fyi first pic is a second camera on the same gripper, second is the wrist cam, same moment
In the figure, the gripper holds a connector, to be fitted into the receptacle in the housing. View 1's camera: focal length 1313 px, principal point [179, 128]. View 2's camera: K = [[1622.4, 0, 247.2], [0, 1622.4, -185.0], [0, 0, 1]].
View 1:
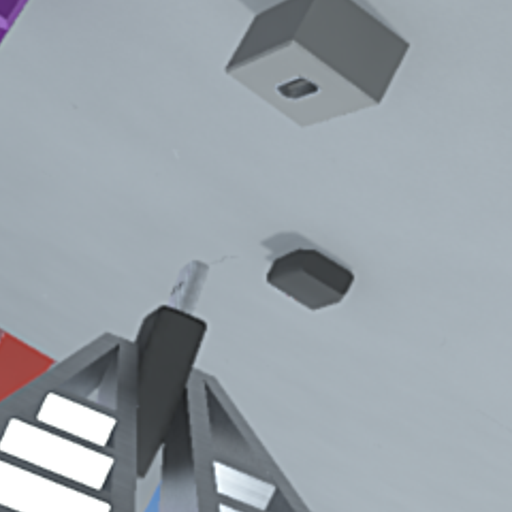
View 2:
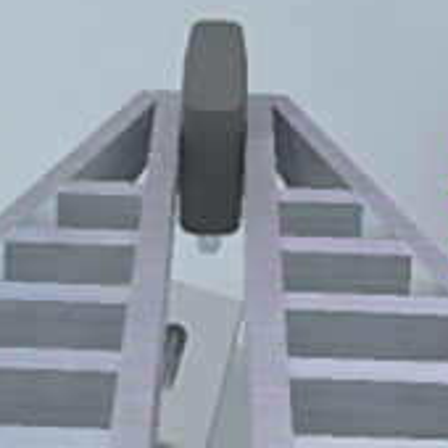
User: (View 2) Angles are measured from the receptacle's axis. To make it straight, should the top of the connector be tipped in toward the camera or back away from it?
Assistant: It should be tipped 2 degrees back away from the camera.
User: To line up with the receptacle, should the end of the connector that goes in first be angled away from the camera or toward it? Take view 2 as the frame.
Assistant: toward
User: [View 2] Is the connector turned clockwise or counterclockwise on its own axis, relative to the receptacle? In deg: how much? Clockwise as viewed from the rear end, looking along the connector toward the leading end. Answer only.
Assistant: 12° counterclockwise
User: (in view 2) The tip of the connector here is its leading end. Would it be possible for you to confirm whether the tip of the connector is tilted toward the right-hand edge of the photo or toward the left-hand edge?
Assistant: It is tilted toward the right-hand edge.
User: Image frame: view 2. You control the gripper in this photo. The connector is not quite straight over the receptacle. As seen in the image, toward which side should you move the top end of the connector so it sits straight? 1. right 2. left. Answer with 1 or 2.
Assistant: 1
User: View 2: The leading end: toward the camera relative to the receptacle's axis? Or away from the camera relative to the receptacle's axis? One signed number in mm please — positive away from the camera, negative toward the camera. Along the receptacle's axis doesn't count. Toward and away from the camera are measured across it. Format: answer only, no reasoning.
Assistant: 1
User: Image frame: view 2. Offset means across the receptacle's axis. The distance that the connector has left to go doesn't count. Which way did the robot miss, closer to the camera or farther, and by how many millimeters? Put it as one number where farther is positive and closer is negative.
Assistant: +1 mm
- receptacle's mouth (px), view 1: [297, 88]
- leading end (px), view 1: [195, 267]
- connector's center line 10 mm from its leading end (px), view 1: [167, 342]
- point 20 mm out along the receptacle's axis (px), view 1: [226, 217]
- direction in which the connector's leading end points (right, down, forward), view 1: [0.35, -0.88, 0.33]
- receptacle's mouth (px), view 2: [168, 356]
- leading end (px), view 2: [209, 220]
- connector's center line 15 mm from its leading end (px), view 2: [213, 135]
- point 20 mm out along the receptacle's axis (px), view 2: [194, 263]
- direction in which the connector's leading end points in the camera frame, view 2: [-0.04, 0.72, 0.69]
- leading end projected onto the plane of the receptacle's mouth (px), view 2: [172, 352]
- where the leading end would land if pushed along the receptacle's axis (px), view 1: [293, 88]
